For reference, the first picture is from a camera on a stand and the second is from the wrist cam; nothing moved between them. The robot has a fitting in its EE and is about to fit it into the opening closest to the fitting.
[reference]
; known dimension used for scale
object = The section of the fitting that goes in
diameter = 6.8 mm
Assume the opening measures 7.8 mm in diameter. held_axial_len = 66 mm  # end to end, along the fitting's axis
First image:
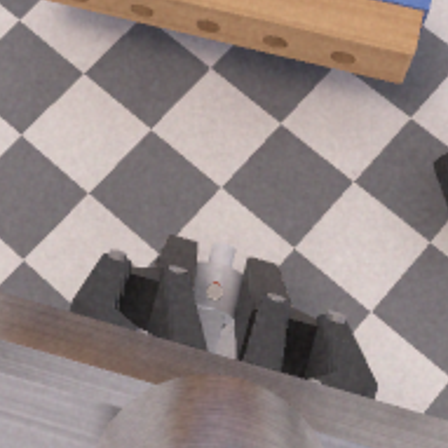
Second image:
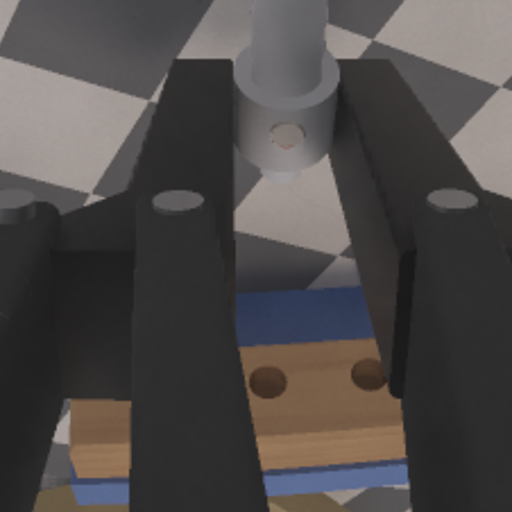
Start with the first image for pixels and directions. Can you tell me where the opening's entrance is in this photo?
(275, 42)
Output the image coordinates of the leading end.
(224, 246)
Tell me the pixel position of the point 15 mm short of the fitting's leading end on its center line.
(212, 296)
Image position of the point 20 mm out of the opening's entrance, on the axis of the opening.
(260, 100)
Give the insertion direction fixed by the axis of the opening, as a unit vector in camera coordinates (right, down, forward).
[0.27, -0.86, 0.43]
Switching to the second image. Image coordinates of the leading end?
(281, 166)
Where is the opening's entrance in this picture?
(268, 382)
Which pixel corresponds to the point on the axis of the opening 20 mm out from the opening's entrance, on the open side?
(271, 332)
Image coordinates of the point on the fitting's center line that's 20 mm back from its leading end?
(286, 72)
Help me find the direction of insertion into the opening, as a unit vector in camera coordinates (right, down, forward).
[0.00, 0.68, 0.73]
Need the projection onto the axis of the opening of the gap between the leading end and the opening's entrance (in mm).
67
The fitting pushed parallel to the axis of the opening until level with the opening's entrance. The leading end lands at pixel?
(268, 374)
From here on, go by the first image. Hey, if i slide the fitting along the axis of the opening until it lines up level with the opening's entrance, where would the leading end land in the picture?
(274, 44)
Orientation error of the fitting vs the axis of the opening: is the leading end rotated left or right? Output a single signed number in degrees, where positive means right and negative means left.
0
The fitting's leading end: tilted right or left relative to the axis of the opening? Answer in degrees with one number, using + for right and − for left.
0
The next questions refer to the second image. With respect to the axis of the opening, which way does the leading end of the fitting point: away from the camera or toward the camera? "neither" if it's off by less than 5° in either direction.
neither
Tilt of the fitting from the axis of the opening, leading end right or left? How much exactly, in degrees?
0°
